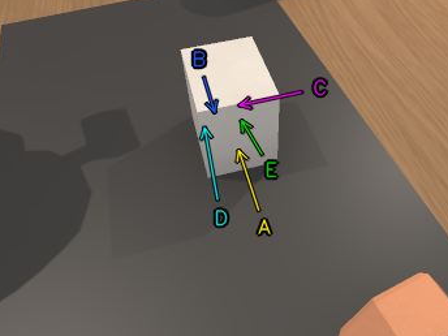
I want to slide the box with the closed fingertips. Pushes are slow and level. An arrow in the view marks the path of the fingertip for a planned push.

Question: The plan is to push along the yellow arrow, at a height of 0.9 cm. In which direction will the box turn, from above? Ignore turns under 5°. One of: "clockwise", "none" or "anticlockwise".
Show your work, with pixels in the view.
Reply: The push goes from (258, 210) to (238, 150).
In the view, it goes mostly up.
The center of mass is at (230, 106). Projected to the push's height, it's at (231, 129).
The push's line passes through the center of mass.
Pushing up, through the center of mass, slides it with almost no turn.
Answer: none
